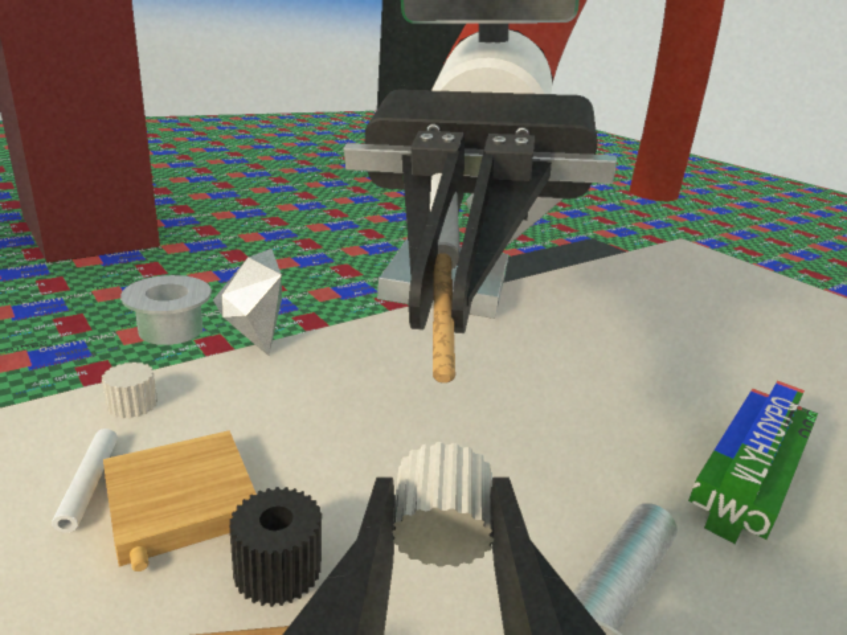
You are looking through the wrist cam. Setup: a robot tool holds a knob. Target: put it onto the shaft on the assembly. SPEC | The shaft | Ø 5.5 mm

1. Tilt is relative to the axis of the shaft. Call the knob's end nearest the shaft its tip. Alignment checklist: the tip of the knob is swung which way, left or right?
right

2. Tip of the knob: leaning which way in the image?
Right

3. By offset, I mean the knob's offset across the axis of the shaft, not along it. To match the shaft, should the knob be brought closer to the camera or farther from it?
Closer

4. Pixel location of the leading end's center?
(445, 473)

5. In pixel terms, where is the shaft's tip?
(444, 378)

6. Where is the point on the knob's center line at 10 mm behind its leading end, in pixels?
(443, 511)

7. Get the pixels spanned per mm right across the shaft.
4.2

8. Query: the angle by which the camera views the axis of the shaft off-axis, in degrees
43

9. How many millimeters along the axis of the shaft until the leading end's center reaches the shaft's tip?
18.8 mm

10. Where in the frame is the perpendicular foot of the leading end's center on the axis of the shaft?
(445, 438)

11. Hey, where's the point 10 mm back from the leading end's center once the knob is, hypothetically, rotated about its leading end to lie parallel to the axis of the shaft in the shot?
(445, 511)

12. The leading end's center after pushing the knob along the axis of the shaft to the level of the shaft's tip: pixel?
(444, 412)
